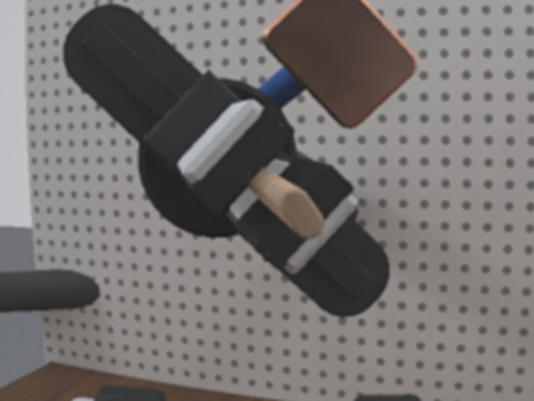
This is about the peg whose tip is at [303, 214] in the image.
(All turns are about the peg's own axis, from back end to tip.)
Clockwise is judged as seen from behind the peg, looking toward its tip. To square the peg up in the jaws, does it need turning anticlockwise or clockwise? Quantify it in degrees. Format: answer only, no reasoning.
11 degrees clockwise
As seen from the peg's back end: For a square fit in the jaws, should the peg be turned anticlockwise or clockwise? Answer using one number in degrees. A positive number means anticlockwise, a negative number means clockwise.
-11
